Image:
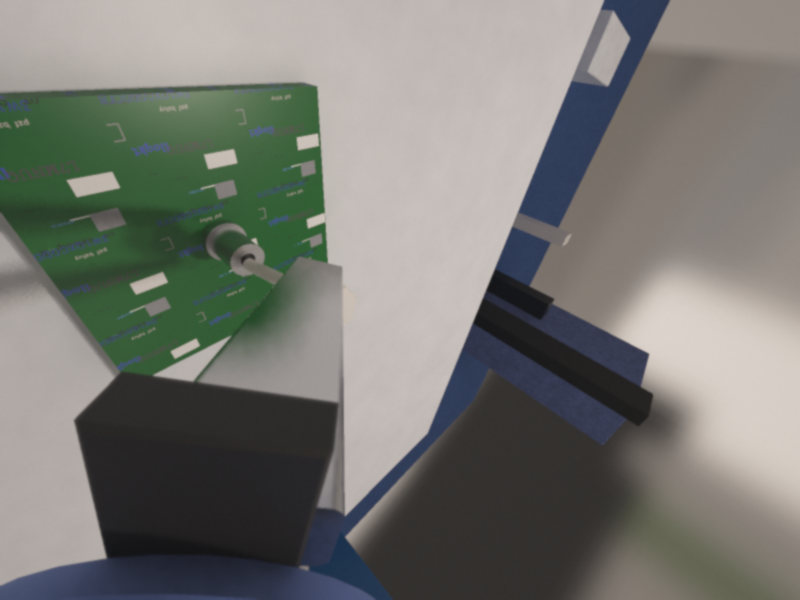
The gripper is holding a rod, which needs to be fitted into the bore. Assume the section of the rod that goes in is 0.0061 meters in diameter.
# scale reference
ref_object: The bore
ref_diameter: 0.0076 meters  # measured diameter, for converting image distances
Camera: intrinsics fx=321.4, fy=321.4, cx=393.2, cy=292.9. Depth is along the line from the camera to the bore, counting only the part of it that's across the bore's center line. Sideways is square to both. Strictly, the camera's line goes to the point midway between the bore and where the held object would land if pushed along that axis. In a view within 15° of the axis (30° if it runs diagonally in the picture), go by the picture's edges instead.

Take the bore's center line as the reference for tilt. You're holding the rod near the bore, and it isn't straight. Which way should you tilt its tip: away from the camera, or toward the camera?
toward

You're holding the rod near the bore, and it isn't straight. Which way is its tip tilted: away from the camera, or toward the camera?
away

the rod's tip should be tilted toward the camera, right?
yes

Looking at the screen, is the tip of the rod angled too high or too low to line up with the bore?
Too low

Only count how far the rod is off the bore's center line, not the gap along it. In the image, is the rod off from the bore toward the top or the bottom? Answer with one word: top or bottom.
bottom

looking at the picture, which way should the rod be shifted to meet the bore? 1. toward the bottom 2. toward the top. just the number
2
